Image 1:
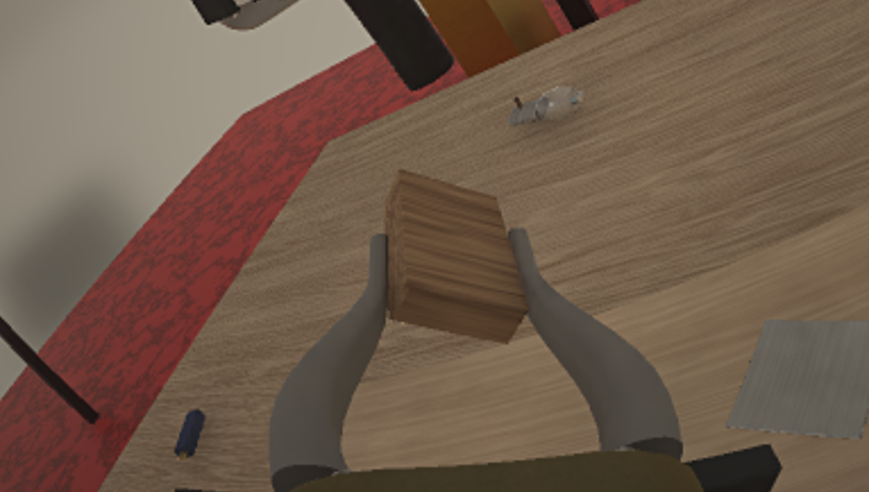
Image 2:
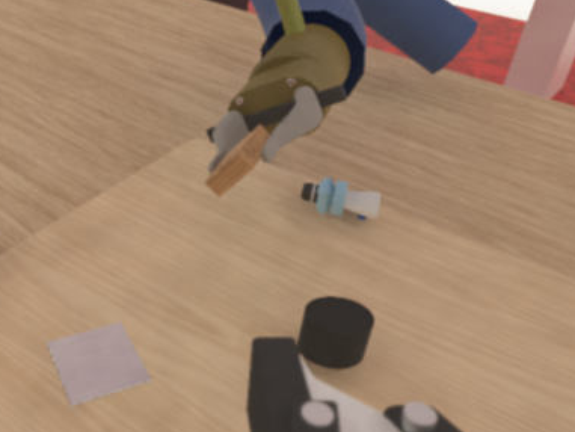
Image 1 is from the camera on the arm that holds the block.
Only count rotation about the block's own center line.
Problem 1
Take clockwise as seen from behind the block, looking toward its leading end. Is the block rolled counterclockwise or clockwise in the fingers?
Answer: clockwise
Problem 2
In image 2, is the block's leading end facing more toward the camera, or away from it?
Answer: toward
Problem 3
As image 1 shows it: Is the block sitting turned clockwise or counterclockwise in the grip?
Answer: clockwise
